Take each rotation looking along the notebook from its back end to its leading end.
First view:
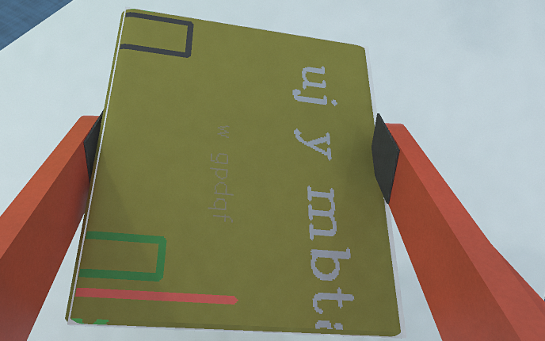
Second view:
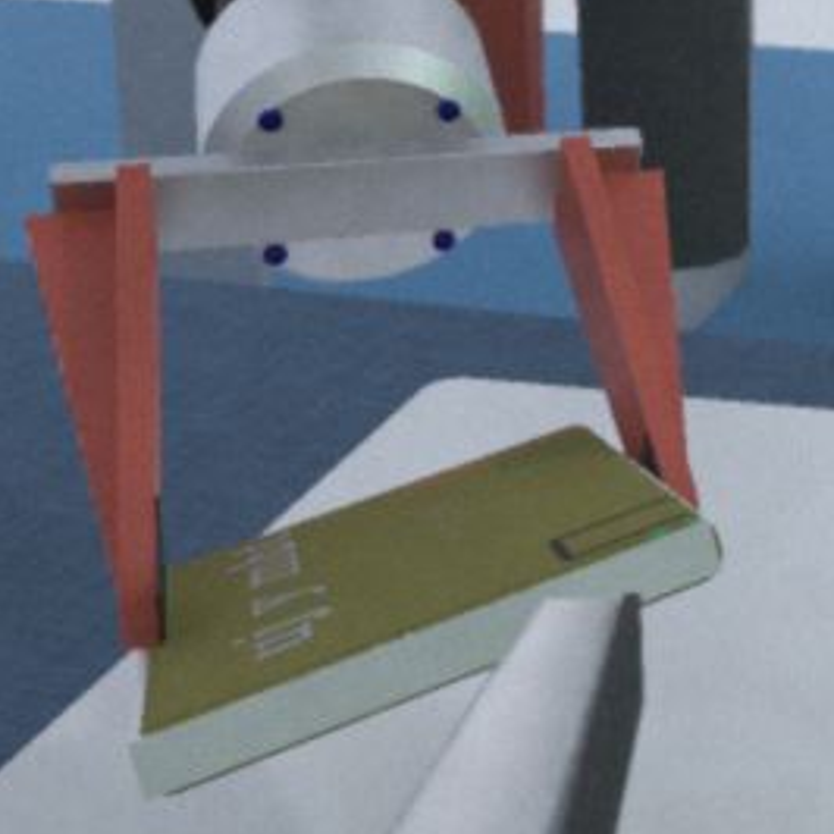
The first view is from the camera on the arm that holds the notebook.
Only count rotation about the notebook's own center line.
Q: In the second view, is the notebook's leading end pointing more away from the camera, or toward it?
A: toward
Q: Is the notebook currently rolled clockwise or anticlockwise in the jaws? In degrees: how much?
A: 13° clockwise
